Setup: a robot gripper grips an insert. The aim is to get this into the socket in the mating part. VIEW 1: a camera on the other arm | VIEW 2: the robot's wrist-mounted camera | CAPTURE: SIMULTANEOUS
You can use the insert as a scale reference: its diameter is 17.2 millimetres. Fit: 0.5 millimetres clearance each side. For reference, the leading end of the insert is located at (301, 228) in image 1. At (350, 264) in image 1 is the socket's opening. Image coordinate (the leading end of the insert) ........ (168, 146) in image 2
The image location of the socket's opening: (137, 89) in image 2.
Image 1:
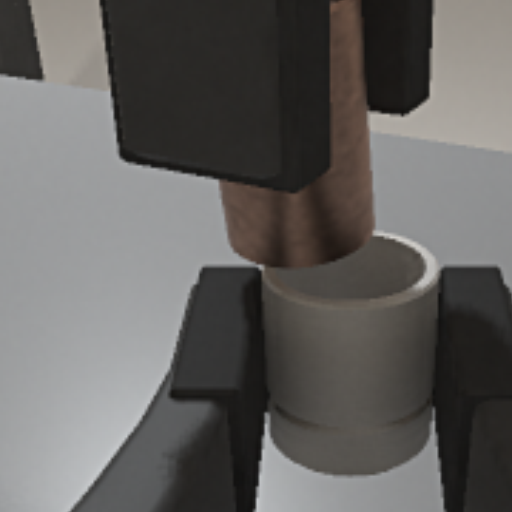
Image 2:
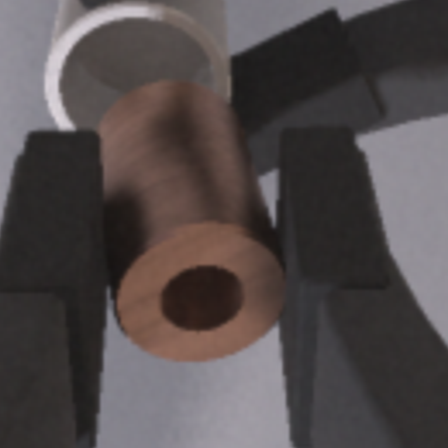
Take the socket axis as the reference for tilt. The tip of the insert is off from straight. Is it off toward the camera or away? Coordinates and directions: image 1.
away
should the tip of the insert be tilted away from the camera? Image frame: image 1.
no
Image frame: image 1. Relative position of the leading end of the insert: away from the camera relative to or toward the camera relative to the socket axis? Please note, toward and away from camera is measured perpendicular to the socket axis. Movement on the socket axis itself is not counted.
toward
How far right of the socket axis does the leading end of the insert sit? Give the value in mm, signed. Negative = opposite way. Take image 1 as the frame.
-6
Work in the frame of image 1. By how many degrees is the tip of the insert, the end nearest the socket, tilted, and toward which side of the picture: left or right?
4° to the right
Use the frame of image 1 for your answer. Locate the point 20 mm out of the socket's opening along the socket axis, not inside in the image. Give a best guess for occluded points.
(350, 100)
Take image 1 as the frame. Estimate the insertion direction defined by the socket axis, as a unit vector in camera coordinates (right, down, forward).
[0.01, 0.86, 0.50]
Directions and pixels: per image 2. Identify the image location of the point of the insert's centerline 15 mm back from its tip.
(185, 224)
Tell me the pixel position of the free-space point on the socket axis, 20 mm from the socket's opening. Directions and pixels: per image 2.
(131, 184)
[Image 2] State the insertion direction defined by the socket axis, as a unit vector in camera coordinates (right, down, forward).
[0.01, -0.56, 0.83]
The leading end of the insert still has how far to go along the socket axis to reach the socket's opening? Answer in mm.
5 mm
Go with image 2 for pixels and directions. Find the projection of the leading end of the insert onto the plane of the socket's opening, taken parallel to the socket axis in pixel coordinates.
(169, 123)
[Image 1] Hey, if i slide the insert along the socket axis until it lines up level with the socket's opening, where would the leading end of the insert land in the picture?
(302, 268)
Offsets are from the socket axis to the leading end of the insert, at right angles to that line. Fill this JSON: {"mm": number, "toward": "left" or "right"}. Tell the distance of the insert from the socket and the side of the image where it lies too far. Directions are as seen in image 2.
{"mm": 4, "toward": "right"}
